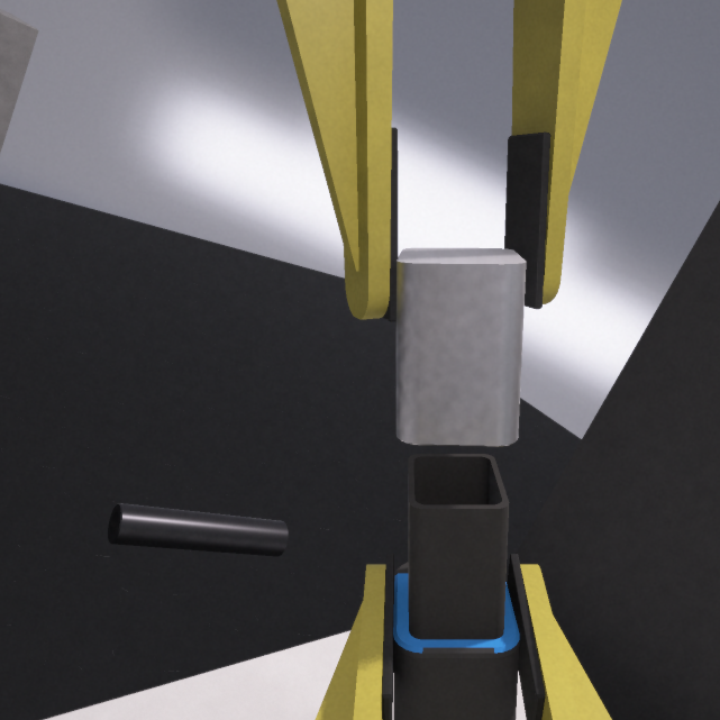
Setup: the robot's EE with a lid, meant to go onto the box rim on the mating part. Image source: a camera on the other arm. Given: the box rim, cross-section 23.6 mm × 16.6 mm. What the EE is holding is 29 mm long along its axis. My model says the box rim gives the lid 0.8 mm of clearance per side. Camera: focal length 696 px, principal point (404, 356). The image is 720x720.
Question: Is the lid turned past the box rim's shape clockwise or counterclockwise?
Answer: clockwise
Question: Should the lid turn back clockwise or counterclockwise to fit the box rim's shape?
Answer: counterclockwise
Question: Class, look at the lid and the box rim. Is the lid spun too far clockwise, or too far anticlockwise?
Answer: clockwise
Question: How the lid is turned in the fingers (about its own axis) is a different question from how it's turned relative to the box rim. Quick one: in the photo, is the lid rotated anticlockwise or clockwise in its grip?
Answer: It's rotated clockwise in its grip.
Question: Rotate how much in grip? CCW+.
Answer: +27°
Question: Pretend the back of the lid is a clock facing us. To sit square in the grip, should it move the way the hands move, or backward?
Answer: It should move backward, 27°.
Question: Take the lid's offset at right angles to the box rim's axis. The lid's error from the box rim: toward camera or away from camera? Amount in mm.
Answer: Away from camera, 4 mm.
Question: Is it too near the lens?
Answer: No
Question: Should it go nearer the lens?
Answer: Yes
